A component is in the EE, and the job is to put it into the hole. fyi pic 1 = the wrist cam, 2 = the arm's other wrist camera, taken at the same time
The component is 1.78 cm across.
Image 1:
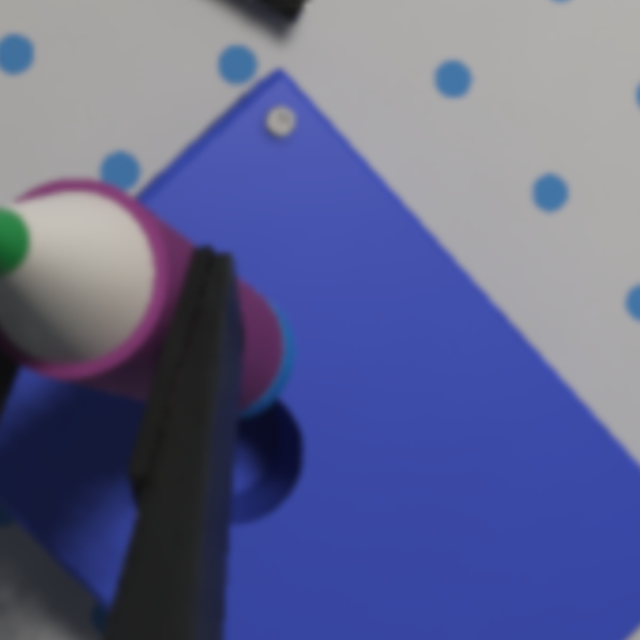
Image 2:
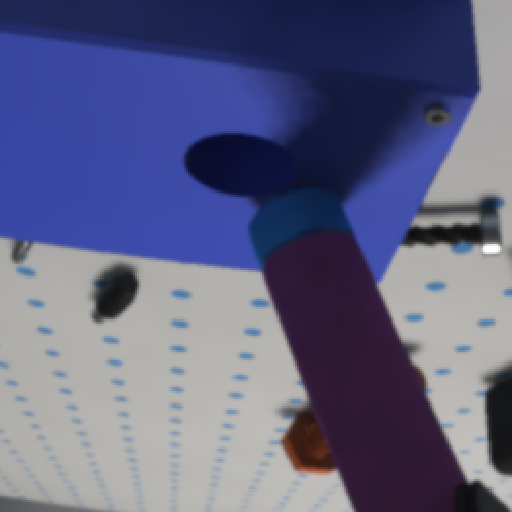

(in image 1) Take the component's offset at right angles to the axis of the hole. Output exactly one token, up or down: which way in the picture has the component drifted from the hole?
up
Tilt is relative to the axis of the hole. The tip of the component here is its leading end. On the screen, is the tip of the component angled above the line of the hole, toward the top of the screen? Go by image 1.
No
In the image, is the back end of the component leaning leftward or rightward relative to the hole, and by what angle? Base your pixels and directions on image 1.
Leftward, 18°
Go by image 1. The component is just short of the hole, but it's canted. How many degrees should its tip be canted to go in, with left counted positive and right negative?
+18°
